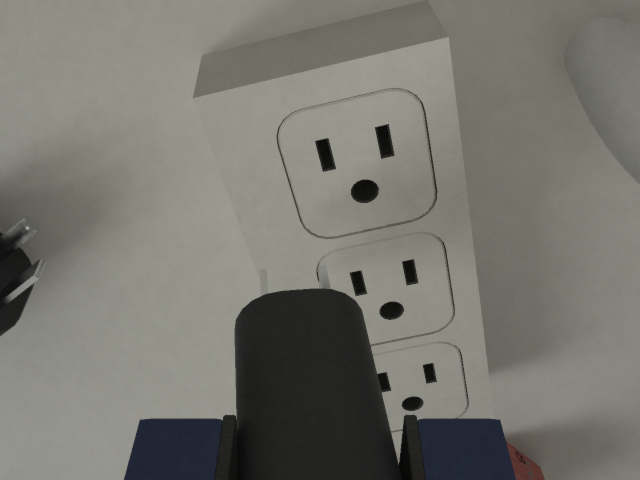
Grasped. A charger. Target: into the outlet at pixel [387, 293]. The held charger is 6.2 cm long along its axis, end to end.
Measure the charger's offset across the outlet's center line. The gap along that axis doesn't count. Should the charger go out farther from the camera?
Yes
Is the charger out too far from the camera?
No
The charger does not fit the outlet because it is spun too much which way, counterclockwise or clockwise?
clockwise
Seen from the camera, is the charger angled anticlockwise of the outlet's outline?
No
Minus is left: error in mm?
-21.7 mm
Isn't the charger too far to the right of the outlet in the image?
No
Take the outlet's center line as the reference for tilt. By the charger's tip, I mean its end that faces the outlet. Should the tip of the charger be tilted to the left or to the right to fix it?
The tip should be tilted to the right.
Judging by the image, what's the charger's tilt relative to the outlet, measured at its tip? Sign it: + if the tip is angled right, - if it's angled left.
-3°
